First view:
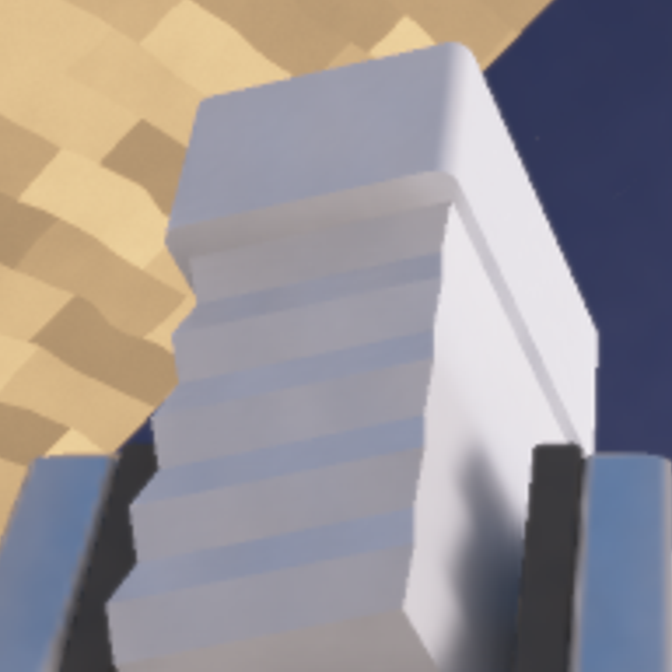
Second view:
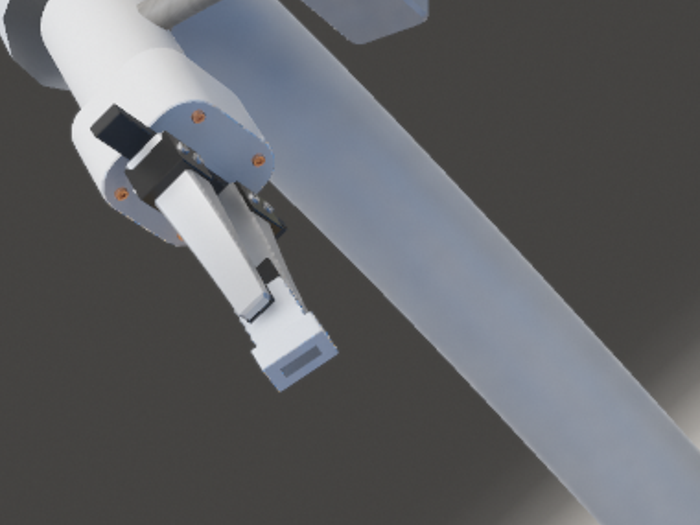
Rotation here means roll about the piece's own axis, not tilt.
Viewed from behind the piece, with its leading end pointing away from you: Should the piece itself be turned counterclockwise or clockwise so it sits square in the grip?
Clockwise
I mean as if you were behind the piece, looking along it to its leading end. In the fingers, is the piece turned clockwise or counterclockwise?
Counterclockwise
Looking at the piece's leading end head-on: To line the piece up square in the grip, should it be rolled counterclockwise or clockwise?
Counterclockwise
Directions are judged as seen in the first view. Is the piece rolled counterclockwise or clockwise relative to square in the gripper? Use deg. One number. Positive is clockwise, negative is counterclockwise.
-15.0
